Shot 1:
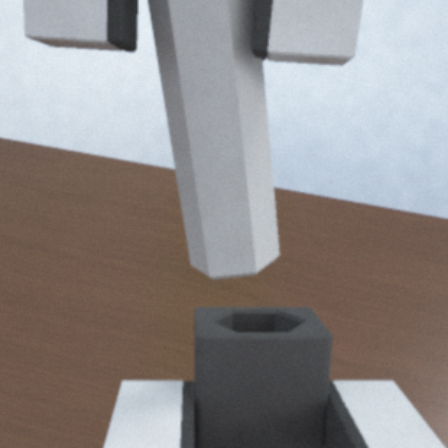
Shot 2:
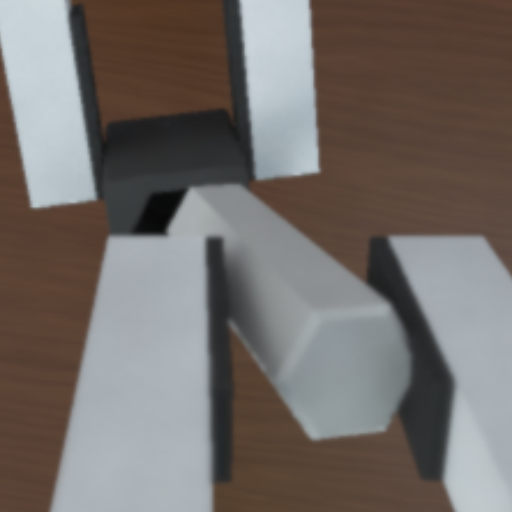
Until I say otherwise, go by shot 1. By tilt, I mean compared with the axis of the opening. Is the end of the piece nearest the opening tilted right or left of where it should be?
right

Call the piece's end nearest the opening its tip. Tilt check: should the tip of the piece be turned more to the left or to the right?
left

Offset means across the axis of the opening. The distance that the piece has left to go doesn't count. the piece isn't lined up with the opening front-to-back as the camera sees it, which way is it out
forward, toward the camera

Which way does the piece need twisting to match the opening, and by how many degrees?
Counterclockwise, 6.6°

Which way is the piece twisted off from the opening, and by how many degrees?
Clockwise, 6.6°

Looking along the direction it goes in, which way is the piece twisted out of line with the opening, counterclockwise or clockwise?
It's twisted 6.6° clockwise out of line.

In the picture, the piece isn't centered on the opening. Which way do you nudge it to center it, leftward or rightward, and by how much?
Rightward, 5 mm

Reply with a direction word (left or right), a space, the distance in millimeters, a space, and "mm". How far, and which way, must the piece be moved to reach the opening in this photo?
right 5 mm

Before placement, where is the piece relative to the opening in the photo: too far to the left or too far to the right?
It's too far to the left.

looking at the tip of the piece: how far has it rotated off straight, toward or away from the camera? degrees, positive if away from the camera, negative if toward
+11.3°

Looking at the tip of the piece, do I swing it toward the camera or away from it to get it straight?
Toward
